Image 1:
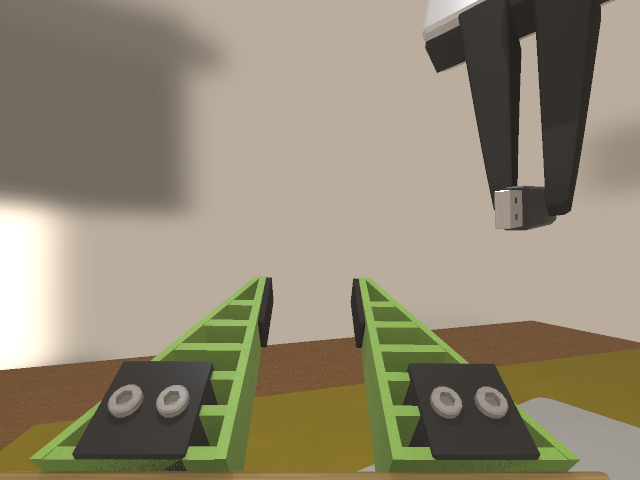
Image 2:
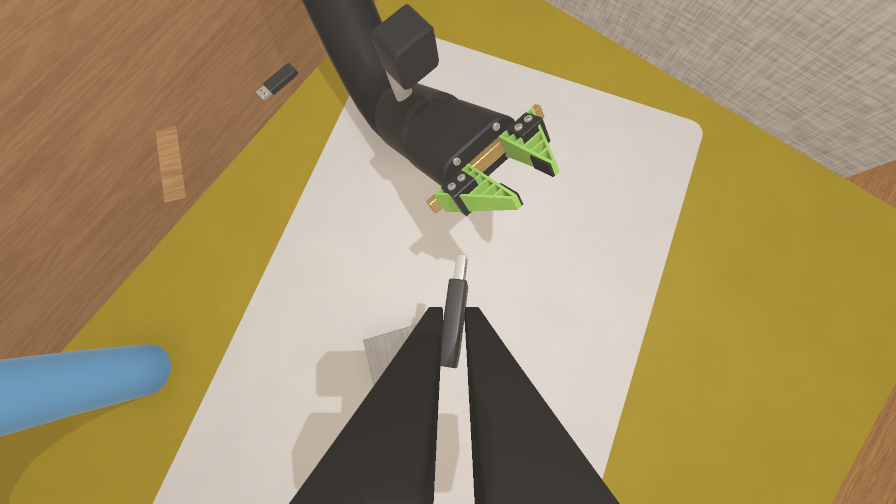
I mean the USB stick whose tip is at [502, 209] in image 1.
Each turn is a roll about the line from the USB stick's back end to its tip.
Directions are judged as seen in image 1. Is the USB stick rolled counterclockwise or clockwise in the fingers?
clockwise
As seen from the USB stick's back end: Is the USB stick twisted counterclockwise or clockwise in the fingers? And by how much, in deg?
5 degrees counterclockwise
